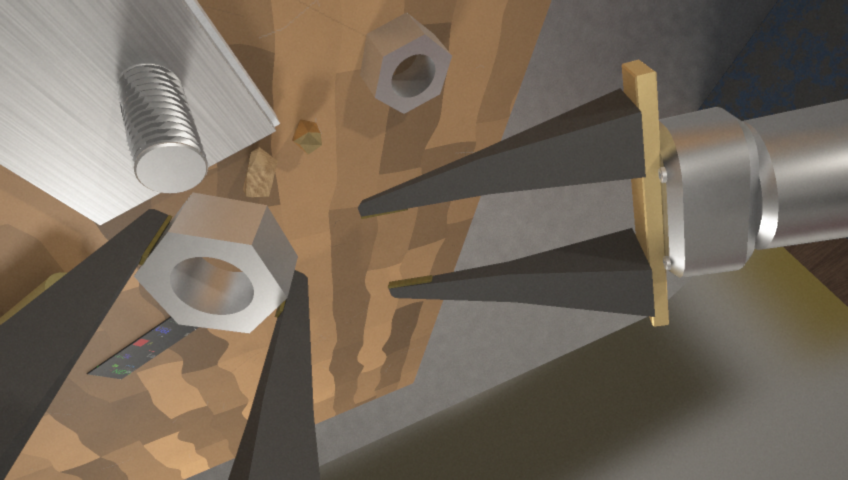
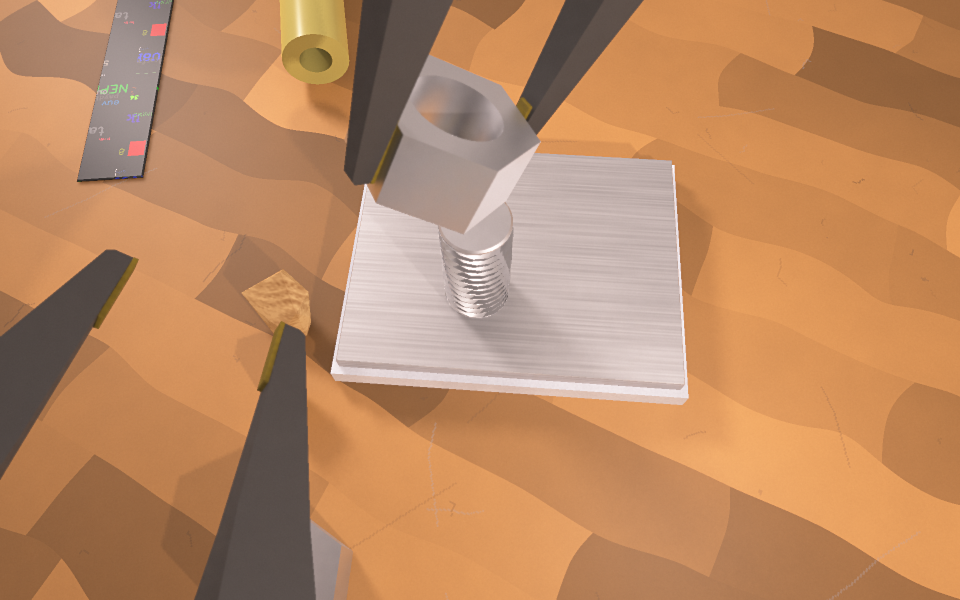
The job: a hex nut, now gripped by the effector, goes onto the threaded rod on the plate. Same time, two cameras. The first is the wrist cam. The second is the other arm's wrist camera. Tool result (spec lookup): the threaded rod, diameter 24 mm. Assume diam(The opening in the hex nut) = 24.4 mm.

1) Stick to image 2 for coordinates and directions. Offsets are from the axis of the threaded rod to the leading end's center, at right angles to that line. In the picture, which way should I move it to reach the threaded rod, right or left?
right
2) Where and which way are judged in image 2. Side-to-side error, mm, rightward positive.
-12.3 mm
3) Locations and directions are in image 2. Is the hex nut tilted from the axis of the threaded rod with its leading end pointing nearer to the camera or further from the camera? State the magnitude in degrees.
15° nearer
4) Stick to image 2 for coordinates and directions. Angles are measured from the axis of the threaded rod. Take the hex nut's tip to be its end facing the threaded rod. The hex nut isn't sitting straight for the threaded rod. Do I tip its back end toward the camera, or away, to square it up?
Toward
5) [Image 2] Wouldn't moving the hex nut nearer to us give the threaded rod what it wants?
No
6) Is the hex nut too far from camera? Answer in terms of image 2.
No
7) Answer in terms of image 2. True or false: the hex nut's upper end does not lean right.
false
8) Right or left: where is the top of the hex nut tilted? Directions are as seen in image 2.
right
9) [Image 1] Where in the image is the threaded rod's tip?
(172, 170)
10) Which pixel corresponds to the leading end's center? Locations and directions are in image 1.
(231, 245)
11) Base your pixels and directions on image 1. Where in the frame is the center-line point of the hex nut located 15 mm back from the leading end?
(217, 275)
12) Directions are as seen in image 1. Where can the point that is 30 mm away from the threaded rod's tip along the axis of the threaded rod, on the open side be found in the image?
(189, 233)
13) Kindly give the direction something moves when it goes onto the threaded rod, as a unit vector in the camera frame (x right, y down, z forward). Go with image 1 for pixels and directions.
[-0.44, -0.75, 0.49]
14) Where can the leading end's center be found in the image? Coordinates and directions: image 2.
(427, 172)
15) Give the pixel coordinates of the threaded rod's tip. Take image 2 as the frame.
(475, 219)
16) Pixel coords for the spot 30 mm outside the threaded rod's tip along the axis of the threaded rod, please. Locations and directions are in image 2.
(473, 158)
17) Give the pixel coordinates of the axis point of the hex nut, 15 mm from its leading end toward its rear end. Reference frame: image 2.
(448, 125)
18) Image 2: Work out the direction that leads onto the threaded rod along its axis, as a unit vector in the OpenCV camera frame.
[0.01, 0.43, 0.90]
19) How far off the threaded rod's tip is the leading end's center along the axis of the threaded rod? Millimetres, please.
32.6 mm
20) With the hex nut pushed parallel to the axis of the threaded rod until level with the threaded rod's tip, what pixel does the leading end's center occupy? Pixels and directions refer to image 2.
(435, 237)
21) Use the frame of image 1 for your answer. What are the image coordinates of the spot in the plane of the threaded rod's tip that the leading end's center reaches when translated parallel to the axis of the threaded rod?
(210, 179)
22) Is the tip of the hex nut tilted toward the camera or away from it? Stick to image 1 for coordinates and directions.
away
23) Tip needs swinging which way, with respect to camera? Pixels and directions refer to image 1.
Toward the camera.
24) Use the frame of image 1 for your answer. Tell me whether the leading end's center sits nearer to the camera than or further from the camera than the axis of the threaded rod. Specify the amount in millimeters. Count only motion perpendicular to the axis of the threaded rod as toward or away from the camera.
7.5 mm further
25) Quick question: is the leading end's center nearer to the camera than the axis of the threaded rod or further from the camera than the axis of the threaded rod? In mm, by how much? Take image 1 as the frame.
7.5 mm further
